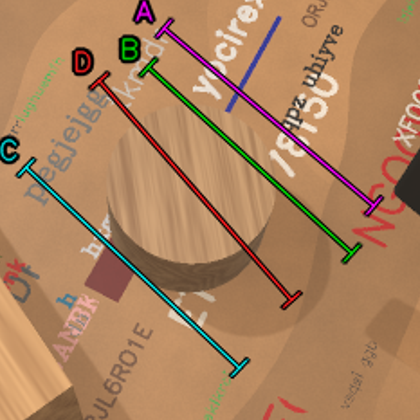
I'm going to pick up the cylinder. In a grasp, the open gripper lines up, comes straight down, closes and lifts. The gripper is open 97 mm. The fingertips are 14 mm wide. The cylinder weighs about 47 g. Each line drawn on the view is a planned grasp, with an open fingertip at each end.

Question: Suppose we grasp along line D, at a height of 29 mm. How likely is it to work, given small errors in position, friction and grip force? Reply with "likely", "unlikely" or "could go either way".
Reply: likely
